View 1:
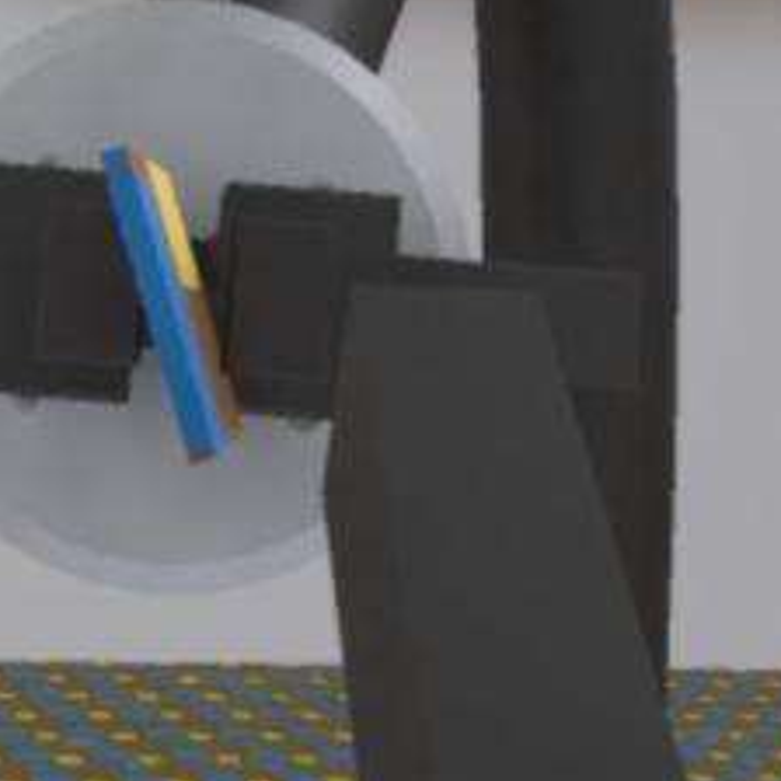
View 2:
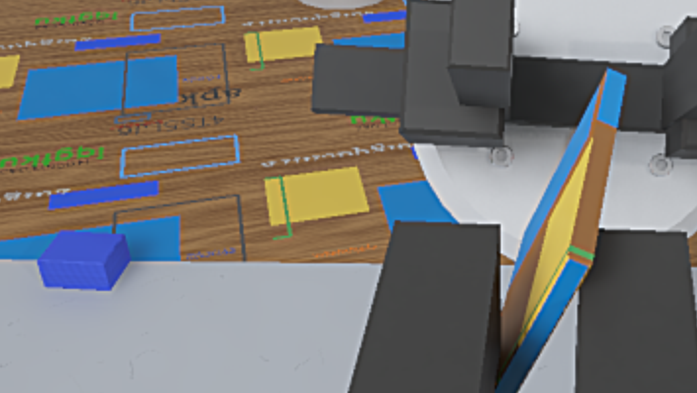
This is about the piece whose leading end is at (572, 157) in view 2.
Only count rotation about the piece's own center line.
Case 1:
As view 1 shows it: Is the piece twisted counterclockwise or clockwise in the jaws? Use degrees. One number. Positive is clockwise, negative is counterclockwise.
-21
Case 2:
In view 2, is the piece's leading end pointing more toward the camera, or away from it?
away
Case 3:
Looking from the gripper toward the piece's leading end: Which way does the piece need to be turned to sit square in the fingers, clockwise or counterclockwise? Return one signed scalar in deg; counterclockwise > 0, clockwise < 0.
+21
